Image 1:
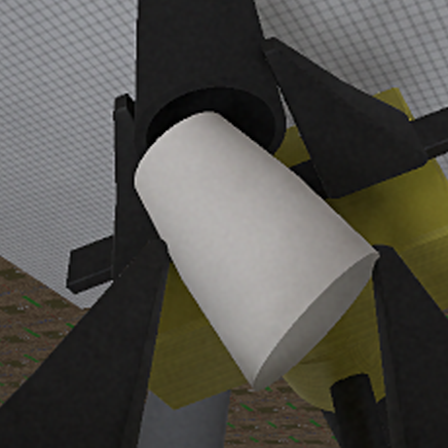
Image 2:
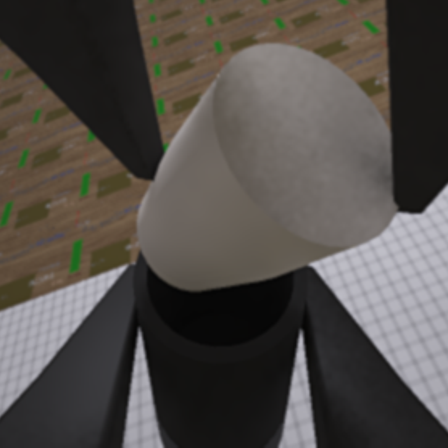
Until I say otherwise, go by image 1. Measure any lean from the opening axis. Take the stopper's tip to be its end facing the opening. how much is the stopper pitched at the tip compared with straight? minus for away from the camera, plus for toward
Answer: +8°
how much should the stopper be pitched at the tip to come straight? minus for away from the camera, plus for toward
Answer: -8°
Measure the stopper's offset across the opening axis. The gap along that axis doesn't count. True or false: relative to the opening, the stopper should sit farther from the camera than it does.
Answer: True
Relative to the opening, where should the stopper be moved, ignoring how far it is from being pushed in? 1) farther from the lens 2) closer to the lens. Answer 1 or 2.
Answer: 1
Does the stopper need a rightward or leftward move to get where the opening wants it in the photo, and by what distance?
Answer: Rightward, 7.2 mm
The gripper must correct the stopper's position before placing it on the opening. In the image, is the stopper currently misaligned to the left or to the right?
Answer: To the left
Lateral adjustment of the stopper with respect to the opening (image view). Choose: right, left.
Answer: Right
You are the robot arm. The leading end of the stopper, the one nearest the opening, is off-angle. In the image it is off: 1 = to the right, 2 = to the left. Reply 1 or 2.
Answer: 2
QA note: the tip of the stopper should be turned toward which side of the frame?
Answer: Right
